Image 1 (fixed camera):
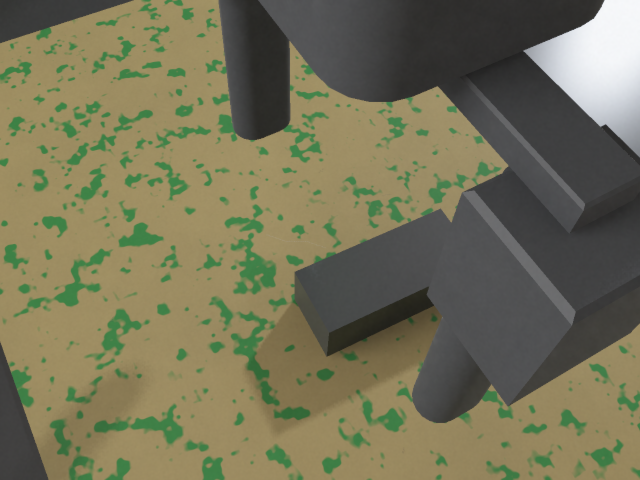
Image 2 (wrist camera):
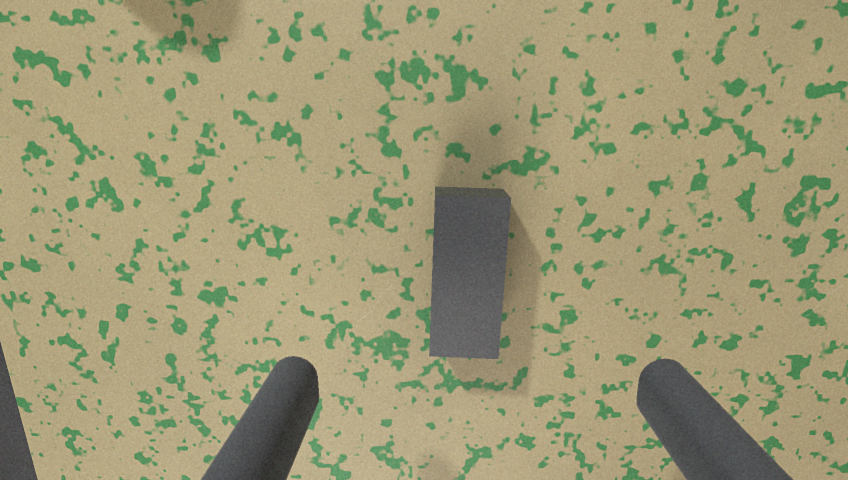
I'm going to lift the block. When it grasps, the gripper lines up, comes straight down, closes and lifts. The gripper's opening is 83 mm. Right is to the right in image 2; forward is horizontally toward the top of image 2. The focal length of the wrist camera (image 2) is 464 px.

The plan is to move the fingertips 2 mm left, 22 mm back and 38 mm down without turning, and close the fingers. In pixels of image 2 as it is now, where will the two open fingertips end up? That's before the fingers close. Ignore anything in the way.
[343, 377] and [578, 379]

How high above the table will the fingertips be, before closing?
9 mm

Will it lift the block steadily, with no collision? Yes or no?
No

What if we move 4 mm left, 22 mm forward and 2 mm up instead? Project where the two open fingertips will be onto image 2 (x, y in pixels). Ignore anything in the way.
[298, 308] and [634, 309]

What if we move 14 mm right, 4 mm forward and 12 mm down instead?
[377, 348] and [668, 349]

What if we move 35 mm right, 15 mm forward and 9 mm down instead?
[449, 318] and [758, 319]

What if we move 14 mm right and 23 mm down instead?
[381, 342] and [650, 344]

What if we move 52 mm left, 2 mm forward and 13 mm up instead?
[89, 401] and [434, 404]
